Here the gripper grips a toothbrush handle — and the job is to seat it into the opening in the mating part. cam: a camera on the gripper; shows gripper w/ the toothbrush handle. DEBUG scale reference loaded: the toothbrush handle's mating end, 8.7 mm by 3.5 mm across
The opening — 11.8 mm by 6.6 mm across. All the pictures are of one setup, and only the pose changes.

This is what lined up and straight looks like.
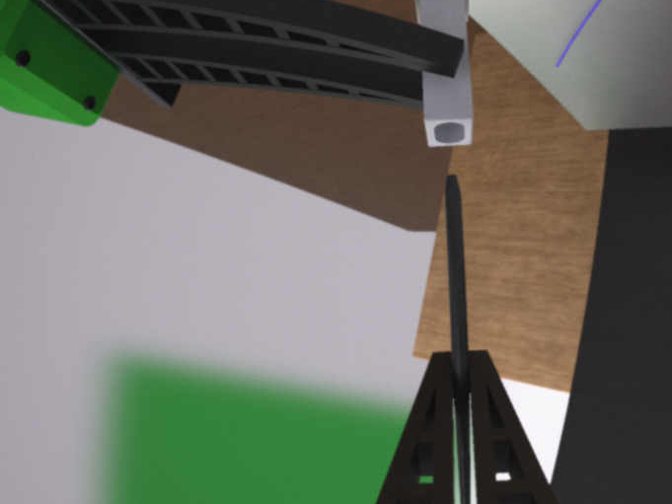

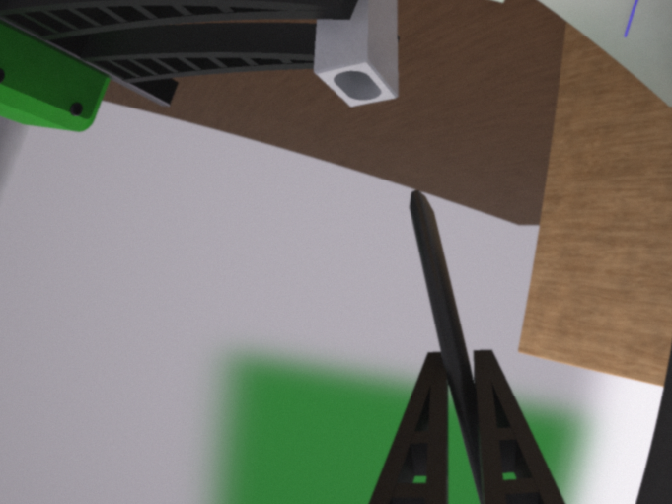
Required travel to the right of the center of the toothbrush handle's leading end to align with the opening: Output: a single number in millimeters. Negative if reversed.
-11.8

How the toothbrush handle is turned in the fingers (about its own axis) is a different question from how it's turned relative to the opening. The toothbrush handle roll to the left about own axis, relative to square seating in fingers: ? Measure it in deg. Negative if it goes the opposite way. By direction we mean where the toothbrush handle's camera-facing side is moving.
23

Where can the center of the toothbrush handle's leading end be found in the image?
x=418, y=195

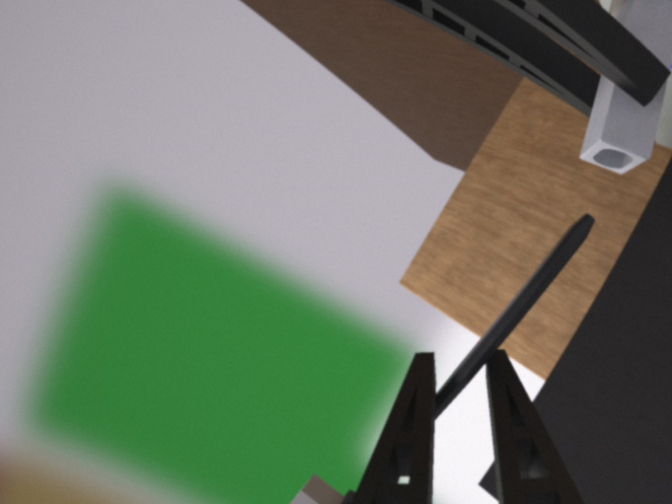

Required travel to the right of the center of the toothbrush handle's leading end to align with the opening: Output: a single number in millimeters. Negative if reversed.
1.3

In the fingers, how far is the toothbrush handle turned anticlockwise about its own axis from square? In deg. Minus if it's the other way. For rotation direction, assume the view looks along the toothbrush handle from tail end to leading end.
6

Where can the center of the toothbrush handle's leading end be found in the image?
x=589, y=217

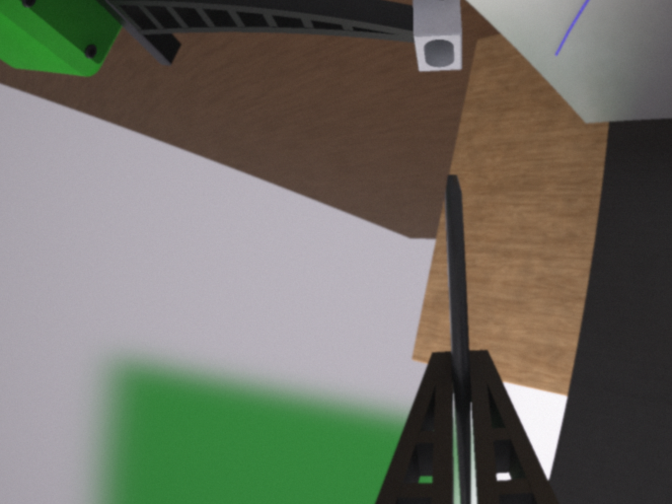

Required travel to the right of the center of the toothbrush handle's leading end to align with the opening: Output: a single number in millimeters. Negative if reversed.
-1.6

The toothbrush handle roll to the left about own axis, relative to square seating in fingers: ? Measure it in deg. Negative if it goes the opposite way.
-3

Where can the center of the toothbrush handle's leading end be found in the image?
x=452, y=178
